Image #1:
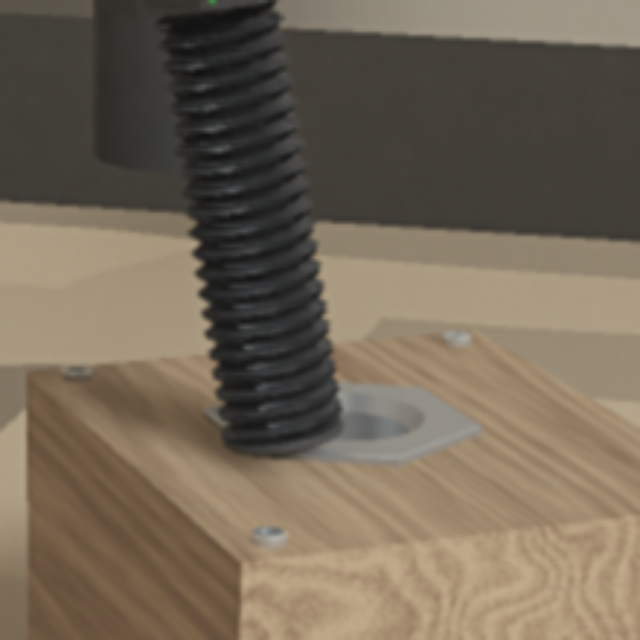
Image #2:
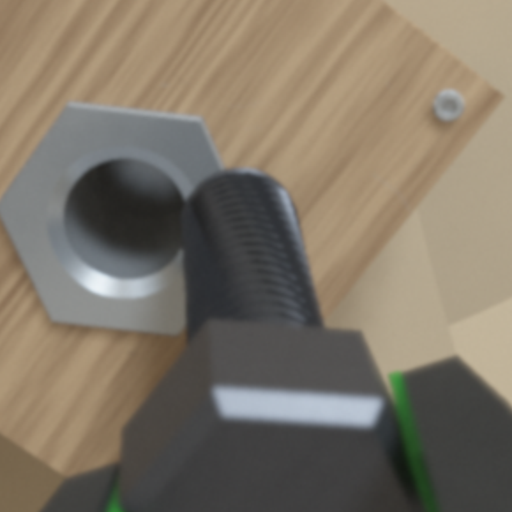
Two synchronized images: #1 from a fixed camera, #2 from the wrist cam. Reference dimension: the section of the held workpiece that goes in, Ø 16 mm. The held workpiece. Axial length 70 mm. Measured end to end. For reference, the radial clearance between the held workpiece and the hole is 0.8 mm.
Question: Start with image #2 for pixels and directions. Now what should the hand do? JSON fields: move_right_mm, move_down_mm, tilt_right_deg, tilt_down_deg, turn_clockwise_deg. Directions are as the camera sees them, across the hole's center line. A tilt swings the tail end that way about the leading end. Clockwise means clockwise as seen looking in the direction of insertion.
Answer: {"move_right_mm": -15.8, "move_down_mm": 1.0, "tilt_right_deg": -4, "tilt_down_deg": -9, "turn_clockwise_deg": 0}

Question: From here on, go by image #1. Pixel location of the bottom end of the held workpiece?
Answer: [284, 437]

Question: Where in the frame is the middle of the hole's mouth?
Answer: [342, 416]

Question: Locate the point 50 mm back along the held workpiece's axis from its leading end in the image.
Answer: [222, 40]

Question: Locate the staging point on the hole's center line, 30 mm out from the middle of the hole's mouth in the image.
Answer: [347, 188]

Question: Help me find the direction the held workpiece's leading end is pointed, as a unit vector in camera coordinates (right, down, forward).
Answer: [0.14, 0.95, 0.28]

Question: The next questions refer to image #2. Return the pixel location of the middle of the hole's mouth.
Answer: [124, 223]

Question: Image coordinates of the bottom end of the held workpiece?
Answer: [239, 219]

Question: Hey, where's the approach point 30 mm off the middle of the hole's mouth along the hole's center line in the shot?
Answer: [97, 285]

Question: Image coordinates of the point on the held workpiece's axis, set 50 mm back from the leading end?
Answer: [265, 408]

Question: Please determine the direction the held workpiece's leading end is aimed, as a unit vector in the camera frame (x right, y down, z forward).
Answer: [-0.05, -0.43, 0.90]

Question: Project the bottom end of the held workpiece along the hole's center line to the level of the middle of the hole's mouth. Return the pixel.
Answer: [239, 216]

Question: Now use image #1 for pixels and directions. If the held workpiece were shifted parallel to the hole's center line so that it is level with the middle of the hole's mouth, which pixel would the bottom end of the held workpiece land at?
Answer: [284, 448]

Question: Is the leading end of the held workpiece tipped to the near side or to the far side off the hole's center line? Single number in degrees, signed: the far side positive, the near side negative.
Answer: -1.1
